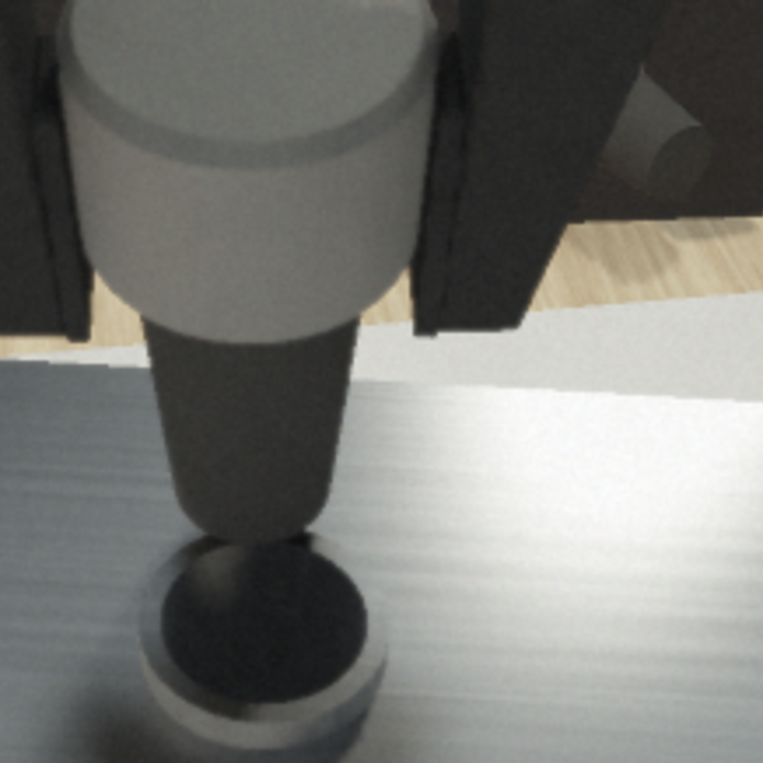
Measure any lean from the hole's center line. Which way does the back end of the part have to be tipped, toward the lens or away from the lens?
Away from the lens

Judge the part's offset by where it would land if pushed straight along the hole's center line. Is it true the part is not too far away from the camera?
No

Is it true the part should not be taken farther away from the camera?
Yes

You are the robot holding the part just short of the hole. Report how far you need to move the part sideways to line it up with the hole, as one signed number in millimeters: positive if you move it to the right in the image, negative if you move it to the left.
+1.1 mm

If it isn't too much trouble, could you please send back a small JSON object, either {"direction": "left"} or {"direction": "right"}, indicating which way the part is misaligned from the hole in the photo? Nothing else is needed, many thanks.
{"direction": "left"}

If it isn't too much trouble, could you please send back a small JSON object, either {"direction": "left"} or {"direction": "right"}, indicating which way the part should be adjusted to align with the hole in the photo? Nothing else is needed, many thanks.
{"direction": "right"}
